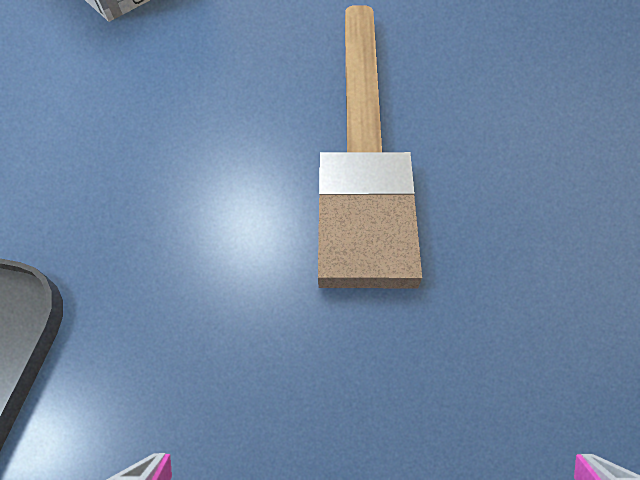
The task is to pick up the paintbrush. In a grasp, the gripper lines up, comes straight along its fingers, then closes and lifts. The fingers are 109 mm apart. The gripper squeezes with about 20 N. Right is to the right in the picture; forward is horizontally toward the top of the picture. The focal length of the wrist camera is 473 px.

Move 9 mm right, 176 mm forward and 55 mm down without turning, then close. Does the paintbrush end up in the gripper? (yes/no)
yes

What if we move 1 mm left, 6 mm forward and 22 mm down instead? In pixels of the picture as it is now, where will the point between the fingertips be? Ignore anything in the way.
[361, 448]

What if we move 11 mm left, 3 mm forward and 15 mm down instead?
[332, 456]

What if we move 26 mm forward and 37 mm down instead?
[360, 393]

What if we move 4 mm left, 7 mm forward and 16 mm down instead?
[354, 442]

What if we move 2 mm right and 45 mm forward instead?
[369, 308]
